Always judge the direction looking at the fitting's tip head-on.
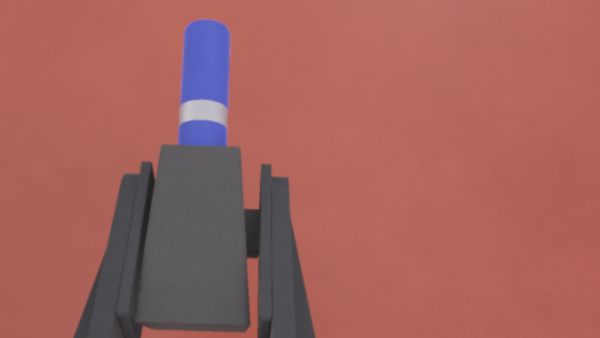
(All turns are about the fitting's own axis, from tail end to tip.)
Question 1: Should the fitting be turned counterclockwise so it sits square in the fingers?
no
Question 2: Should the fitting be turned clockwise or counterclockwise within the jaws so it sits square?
clockwise
